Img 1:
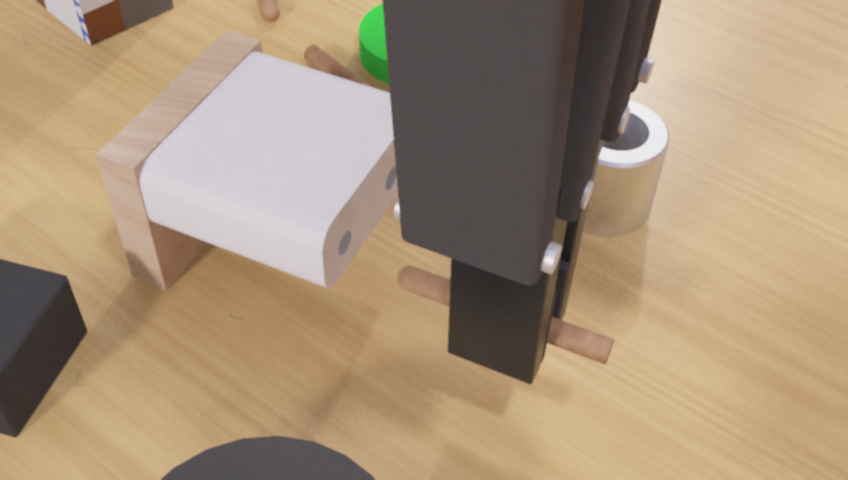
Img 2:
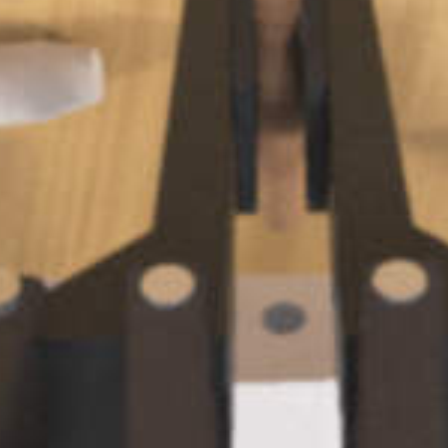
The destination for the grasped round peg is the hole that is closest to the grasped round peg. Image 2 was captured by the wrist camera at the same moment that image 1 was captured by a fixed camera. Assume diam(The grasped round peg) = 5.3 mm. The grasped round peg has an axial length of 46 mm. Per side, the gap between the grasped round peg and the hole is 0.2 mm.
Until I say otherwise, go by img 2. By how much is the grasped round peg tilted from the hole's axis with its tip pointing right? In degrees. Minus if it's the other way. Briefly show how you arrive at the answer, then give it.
Tip at [282, 226]
30 mm back along its center line: [278, 27]
If it were straight, that would be at [278, 27]
The difference has a component of 0.2 px right
At about 8.96 px/mm, that's 0.2 / 8.96 = 0.0 mm
Its rear end leans asin(0.0 / 30) = 0° that way
So: 0

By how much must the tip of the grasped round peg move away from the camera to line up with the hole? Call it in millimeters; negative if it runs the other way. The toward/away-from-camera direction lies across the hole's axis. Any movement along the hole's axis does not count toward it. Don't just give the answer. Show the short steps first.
Img 2: tip at [282, 226], hole at [283, 318]
Img 1: tip at [398, 274], hole at [345, 243]
Let g be the gap along the axis, d the offset away from img 2's camera, and s the offset to the right in img 2
s ≈ 0.1 mm
In img 2 it looks 11.2 mm out along the axis: 0.7 g + 0.72 d = 11.2
In img 1 it looks 12.7 mm out along the axis: 0.94 g + 0.27 d - 0.21 s = 12.7
Solving: g = 12.6 mm, d = 3.3 mm
So: -3.3
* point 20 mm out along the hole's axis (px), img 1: [431, 274]
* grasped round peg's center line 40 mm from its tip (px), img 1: [579, 341]
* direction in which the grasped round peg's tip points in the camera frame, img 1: [-0.91, -0.32, 0.28]
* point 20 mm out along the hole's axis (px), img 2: [281, 199]
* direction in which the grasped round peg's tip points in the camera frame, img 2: [0.03, 0.78, 0.63]
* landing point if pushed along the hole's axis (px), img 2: [283, 298]
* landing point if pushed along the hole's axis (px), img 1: [345, 254]

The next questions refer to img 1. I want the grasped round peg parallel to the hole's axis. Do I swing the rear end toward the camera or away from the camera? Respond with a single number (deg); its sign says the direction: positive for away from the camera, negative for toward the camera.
0
